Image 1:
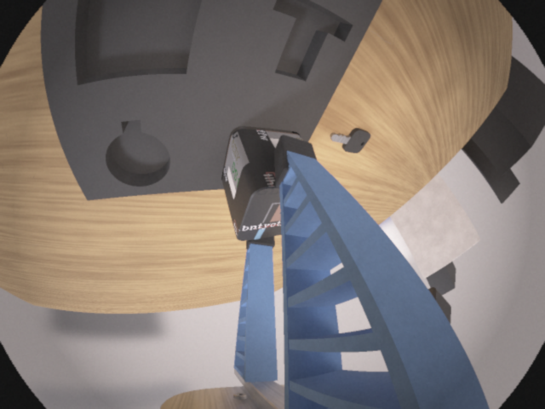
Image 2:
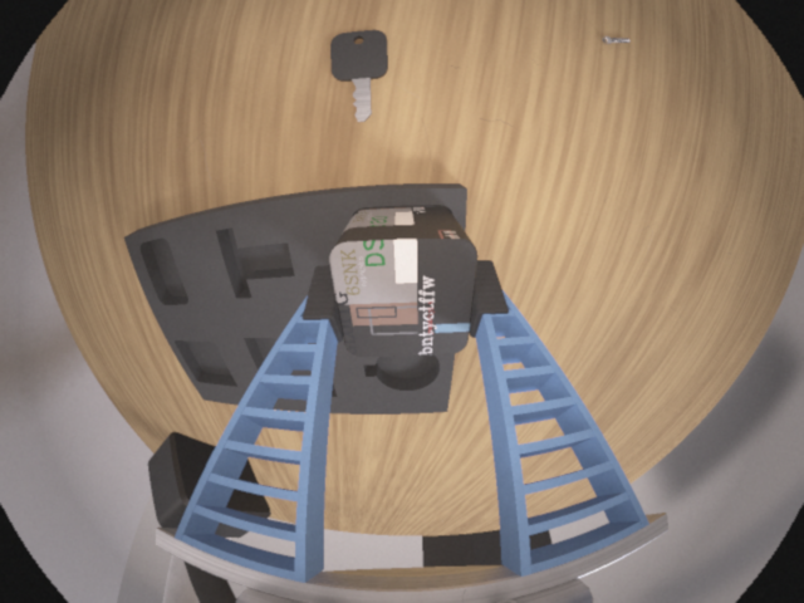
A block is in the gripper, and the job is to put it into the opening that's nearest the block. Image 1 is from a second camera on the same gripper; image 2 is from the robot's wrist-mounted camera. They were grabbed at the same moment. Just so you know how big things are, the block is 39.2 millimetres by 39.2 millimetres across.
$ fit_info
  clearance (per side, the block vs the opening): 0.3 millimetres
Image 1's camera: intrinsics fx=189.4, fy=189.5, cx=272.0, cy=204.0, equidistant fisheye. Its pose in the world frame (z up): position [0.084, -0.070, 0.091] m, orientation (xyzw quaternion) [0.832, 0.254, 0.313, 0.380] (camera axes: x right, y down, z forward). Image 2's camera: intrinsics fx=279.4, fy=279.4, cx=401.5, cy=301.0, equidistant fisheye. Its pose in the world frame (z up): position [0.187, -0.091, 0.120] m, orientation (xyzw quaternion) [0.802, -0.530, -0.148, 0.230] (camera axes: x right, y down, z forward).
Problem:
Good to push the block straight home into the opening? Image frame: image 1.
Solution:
Yes. It's lined up and straight, so push it straight in.
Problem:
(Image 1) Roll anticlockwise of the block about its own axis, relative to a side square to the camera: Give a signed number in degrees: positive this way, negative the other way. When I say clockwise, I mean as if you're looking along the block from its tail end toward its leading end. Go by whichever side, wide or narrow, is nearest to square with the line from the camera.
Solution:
-34
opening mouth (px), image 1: [259, 158]
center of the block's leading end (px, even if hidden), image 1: [260, 160]
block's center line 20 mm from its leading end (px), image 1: [272, 186]
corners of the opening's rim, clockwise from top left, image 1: [231, 125], [303, 132], [279, 181], [220, 184]
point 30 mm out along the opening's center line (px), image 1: [278, 200]
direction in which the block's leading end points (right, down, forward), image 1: [-0.33, -0.79, 0.51]
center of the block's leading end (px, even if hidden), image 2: [403, 255]
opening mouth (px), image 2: [403, 253]
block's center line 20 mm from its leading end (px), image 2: [404, 277]
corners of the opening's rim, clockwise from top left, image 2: [350, 208], [454, 204], [450, 294], [360, 297]
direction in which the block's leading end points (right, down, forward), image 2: [-0.01, -0.53, 0.85]
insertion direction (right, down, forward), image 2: [-0.01, -0.53, 0.85]
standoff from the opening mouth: 1.4 mm
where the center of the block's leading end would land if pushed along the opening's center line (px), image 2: [403, 254]
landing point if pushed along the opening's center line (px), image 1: [259, 158]
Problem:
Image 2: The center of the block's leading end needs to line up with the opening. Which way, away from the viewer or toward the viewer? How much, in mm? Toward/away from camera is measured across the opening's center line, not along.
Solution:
toward, 0.2 mm
